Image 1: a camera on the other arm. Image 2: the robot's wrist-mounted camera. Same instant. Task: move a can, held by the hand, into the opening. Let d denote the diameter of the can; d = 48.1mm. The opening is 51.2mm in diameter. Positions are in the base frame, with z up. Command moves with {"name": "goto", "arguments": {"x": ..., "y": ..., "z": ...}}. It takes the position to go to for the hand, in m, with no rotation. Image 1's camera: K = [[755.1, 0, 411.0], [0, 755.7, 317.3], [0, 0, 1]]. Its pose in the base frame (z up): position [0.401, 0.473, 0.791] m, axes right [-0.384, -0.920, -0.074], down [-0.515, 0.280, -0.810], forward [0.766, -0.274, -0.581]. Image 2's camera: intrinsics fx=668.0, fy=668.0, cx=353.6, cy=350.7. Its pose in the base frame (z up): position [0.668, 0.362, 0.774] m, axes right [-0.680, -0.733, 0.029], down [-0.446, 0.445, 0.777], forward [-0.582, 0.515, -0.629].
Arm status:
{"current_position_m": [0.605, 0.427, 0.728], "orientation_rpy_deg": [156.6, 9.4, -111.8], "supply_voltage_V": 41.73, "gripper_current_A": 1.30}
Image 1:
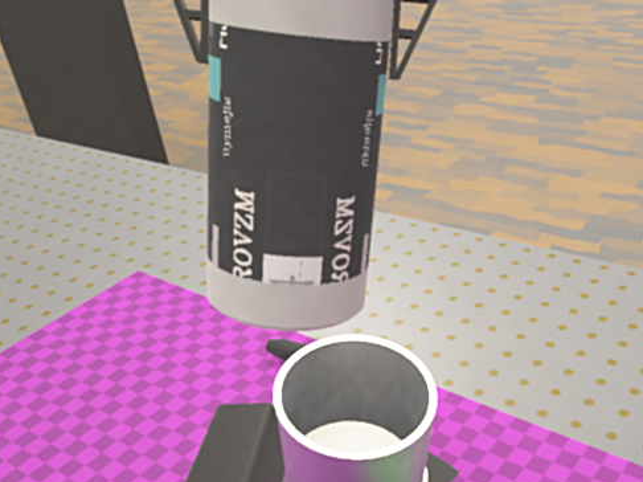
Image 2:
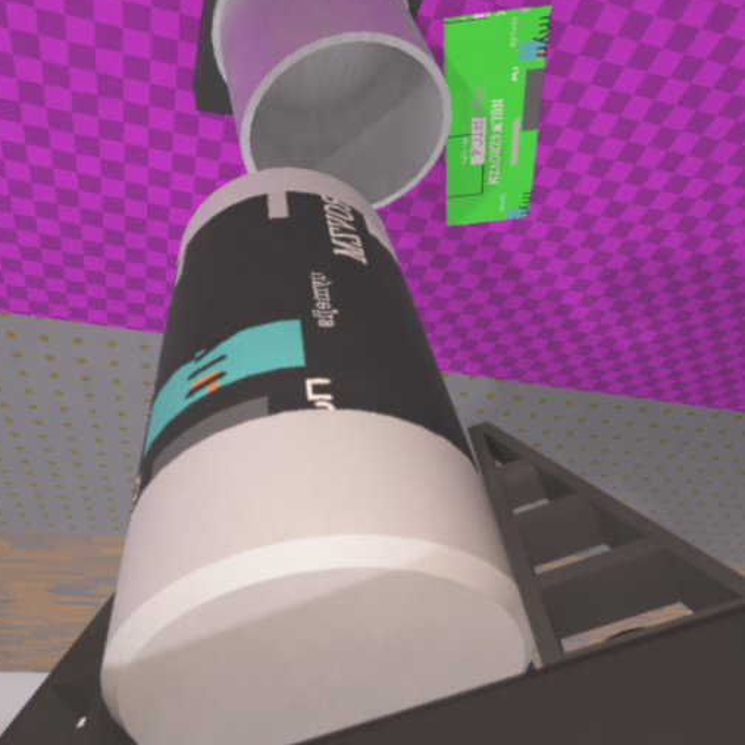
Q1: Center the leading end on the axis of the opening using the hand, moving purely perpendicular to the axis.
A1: {"name": "goto", "arguments": {"x": 0.594, "y": 0.407, "z": 0.724}}
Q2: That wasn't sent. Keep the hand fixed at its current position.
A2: {"name": "goto", "arguments": {"x": 0.605, "y": 0.427, "z": 0.728}}
